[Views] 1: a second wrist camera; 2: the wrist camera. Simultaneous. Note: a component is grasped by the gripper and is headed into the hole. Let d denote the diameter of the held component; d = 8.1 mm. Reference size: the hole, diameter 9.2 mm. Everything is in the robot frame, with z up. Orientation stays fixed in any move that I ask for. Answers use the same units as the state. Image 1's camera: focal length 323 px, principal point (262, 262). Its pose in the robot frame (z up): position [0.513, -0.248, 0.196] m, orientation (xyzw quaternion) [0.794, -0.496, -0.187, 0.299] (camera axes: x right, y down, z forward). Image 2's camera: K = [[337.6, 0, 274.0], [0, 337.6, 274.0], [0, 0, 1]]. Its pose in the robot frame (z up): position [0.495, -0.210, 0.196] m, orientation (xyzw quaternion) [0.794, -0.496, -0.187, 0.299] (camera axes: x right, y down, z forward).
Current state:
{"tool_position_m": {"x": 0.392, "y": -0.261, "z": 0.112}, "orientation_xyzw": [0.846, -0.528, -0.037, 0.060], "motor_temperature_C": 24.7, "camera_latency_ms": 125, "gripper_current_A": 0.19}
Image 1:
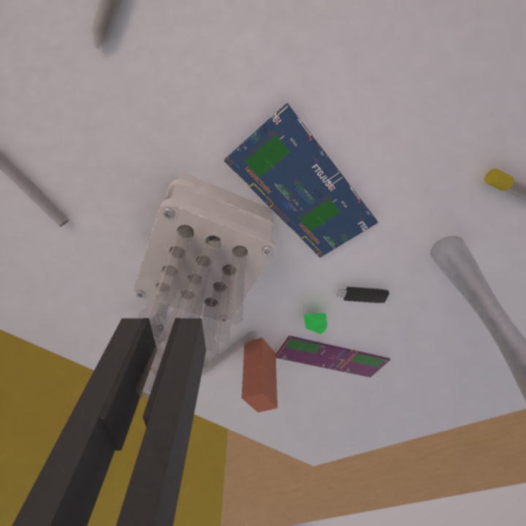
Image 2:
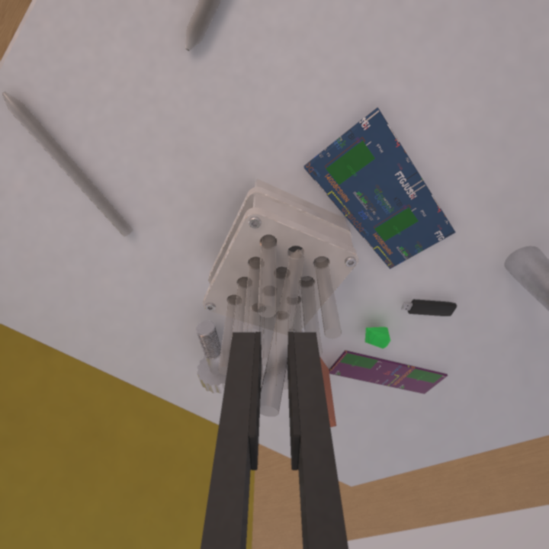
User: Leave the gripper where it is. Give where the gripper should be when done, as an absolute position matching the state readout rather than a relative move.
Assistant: {"x": 0.392, "y": -0.261, "z": 0.112}

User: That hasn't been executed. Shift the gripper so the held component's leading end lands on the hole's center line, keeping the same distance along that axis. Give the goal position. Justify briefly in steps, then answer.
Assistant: Now at {"x": 0.392, "y": -0.261, "z": 0.112}
Move by {"x": -0.003, "y": 0.000, "z": 0.000}
x: 0.392 - 0.003 = 0.389
y: -0.261 + 0.000 = -0.261
z: 0.112 + 0.000 = 0.112
=> {"x": 0.389, "y": -0.261, "z": 0.112}
